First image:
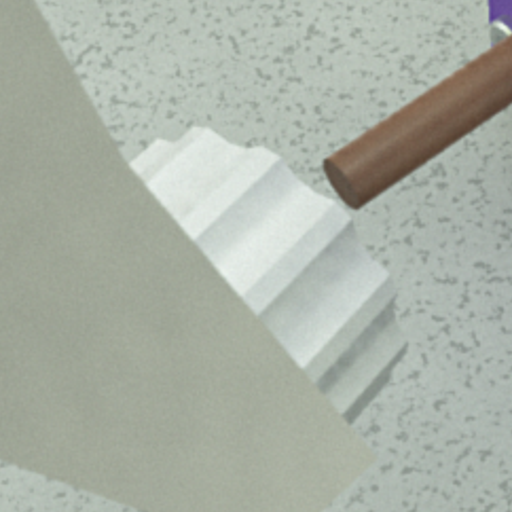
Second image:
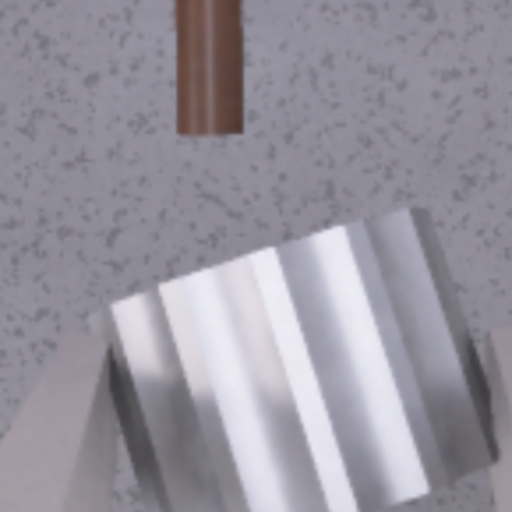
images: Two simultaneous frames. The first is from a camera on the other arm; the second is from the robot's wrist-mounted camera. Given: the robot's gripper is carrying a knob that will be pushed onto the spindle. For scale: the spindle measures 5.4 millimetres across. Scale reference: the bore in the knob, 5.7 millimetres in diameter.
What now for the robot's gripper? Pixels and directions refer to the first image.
Swing the knob's back end 9 deg toward the top of the picture and 17 deg away from the viewer, pivoting on its leading end. Move the knob 2 mm toward the top of the picture and 3 mm away from the viewer. Then guide it straight on.
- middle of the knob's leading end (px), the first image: (272, 266)
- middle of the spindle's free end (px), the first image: (340, 184)
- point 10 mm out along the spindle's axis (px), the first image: (251, 245)
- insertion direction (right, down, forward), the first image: [0.76, -0.59, 0.29]
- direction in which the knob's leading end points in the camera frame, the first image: [0.53, -0.67, 0.52]
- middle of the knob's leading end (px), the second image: (259, 261)
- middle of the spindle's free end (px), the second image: (210, 133)
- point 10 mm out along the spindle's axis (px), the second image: (212, 258)
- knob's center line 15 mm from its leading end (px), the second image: (317, 445)
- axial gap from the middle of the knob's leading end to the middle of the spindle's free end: 10 mm
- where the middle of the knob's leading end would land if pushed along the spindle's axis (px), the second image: (257, 133)
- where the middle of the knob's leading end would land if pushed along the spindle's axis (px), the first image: (365, 202)
